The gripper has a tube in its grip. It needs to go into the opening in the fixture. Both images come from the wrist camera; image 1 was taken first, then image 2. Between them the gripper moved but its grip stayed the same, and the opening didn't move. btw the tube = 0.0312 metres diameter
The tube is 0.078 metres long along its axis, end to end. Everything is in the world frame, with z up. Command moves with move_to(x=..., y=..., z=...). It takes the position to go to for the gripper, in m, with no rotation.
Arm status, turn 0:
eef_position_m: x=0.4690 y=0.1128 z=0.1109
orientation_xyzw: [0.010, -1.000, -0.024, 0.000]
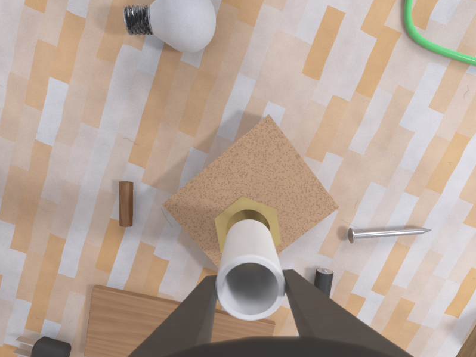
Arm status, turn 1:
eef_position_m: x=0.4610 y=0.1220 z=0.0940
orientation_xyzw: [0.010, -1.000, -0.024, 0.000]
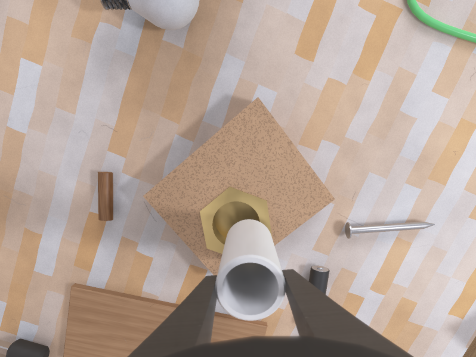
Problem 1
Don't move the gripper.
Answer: move_to(x=0.4610, y=0.1220, z=0.0940)
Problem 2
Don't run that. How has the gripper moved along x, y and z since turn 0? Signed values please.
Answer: x=-0.0080 y=0.0092 z=-0.0169
